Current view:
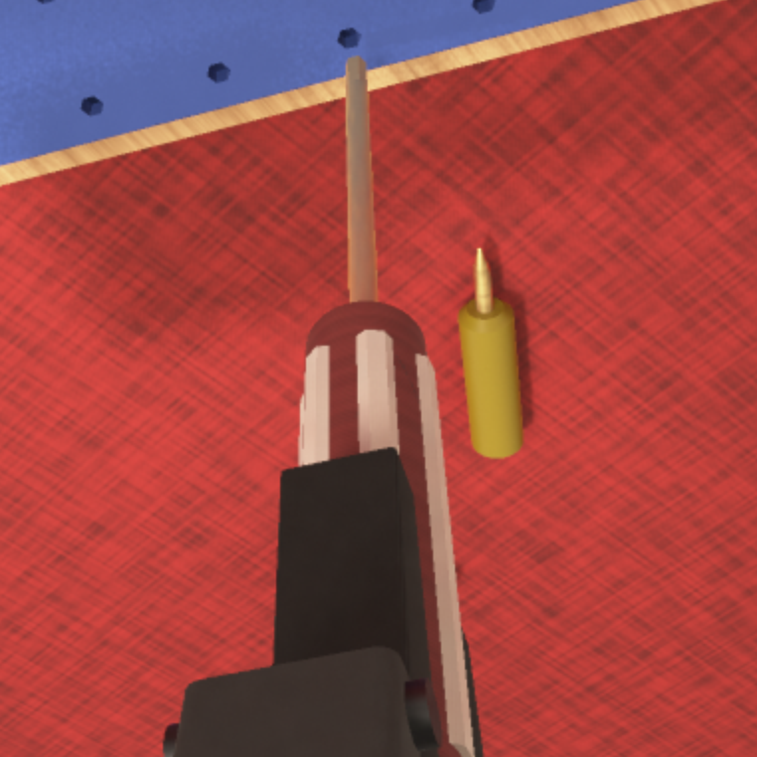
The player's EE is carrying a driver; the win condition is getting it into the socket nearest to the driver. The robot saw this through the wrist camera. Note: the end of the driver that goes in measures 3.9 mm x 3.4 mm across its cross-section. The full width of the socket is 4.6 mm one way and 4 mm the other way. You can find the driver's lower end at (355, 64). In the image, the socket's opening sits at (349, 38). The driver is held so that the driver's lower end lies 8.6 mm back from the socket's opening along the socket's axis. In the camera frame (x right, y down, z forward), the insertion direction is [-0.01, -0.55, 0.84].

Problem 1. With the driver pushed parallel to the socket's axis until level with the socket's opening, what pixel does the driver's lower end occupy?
(352, 42)

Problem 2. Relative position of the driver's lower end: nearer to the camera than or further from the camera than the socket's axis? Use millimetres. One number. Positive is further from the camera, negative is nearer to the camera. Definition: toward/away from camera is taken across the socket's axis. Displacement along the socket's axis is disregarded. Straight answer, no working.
0.9

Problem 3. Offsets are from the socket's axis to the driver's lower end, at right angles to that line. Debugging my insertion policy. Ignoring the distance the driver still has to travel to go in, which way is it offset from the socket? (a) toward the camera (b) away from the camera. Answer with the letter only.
b

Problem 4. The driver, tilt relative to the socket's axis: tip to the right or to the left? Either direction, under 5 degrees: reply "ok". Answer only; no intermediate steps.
ok

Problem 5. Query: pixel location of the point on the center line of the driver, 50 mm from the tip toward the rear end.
(360, 212)

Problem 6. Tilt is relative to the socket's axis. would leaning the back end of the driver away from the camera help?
yes

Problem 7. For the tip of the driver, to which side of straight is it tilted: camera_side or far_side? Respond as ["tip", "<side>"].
["tip", "far_side"]
